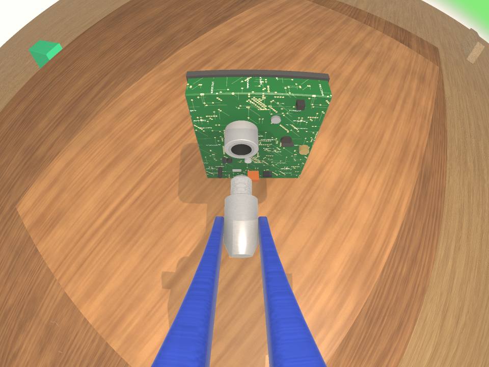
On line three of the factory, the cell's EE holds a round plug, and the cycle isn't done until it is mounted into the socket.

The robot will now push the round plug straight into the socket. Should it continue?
Yes. It's lined up and straight, so guide it straight in.
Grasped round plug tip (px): (241, 178)
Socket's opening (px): (241, 149)
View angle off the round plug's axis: 63.1°
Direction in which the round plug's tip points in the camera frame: [0.00, -0.90, 0.44]
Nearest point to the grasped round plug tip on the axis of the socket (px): (241, 178)
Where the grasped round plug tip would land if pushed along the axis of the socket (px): (241, 149)
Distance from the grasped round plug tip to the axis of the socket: 0.2 mm
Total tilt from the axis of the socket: 0.2°
